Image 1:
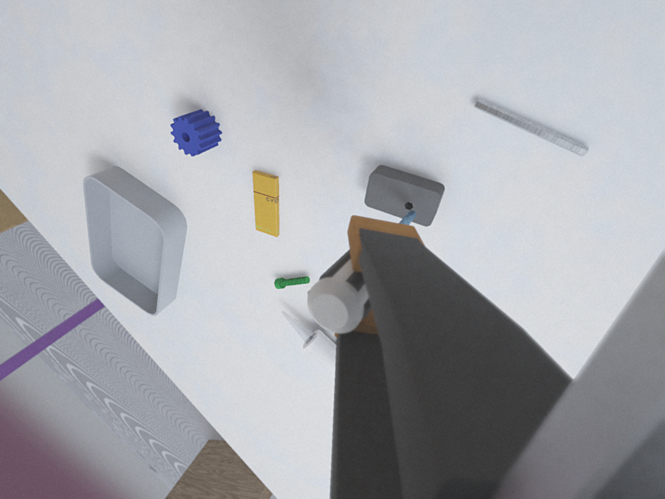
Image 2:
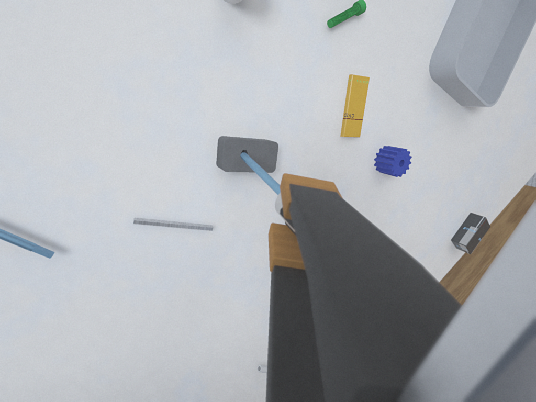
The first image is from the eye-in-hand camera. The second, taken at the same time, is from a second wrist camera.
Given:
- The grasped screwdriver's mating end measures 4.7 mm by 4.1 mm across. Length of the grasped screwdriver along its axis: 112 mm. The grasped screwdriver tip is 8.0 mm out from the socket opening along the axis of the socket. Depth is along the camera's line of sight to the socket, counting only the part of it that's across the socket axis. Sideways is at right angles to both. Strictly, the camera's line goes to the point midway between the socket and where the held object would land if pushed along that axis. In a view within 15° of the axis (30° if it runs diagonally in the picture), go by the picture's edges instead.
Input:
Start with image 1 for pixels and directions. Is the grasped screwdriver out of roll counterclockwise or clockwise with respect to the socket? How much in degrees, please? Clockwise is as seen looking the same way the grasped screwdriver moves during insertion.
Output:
Unclear from this view: probably between 24° clockwise and 8° counterclockwise. A closer look or another angle would help.
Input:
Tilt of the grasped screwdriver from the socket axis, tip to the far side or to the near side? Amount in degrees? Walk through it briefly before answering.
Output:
If it were straight, the grasped screwdriver would be seen about 30° from end-on
It's seen about 19° from end-on
Its tail end leans 30 - 19 = 11° to the near side, so its tip points to the far side
So: 11° to the far side
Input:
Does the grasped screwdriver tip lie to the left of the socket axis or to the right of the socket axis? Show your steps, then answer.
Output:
Tip at (412, 214), socket at (408, 206)
Gap along the axis ≈ 8.0 mm
Pushed straight in, it lands at (416, 207)
Its miss has a component of 7.1 px right
Scale that way ≈ 1.77 px/mm
Offset = 7.1 / 1.77 = 4.0 mm
So: right
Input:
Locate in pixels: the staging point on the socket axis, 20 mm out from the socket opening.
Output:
(398, 222)
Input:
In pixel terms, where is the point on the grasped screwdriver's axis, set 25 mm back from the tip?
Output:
(401, 227)
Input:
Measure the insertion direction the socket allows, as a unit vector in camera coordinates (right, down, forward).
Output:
[0.42, -0.52, 0.75]
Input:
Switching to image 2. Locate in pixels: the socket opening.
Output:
(244, 153)
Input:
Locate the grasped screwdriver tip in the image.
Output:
(243, 155)
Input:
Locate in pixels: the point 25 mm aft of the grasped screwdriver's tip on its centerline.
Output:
(259, 170)
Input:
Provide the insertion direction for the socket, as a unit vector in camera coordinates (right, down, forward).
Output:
[-0.46, -0.30, 0.84]
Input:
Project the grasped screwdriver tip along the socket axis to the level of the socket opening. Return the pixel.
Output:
(238, 153)
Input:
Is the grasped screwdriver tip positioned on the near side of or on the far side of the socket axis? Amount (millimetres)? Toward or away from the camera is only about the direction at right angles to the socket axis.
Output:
3.9 mm to the near side
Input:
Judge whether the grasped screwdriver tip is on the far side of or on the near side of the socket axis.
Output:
near side
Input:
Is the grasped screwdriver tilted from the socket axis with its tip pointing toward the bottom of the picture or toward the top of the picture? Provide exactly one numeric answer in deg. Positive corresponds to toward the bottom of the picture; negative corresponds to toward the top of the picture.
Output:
-11
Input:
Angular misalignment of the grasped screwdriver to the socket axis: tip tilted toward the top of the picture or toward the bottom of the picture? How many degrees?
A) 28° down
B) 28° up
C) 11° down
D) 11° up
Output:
D
